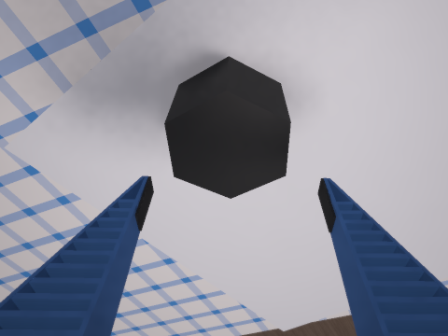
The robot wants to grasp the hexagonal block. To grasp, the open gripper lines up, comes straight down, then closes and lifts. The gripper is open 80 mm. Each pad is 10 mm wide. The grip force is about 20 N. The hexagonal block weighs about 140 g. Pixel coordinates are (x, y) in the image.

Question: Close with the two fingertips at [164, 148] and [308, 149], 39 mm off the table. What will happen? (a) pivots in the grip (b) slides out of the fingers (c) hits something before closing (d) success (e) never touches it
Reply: d
